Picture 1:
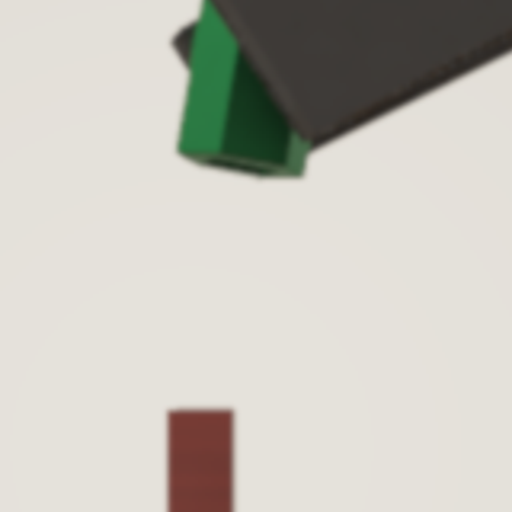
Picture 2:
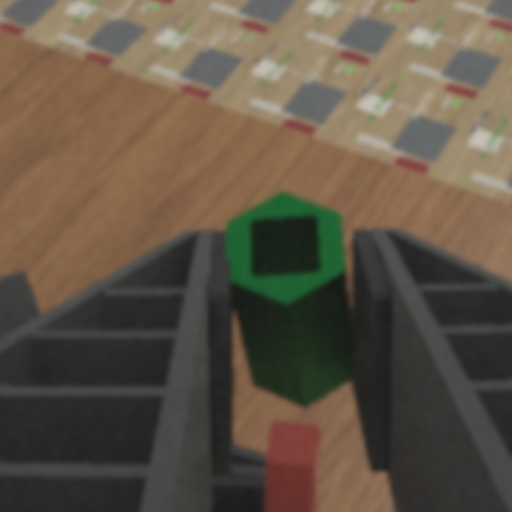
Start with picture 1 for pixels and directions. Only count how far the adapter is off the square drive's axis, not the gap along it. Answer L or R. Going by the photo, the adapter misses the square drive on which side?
R
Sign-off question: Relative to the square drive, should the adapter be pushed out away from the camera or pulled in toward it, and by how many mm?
In toward the camera, 1.6 mm
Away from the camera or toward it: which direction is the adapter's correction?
Toward the camera.
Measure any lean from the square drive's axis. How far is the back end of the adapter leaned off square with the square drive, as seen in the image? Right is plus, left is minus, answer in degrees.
10°
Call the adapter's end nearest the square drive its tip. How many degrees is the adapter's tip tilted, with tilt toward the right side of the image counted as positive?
-10°
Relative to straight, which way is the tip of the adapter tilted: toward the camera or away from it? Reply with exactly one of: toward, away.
away
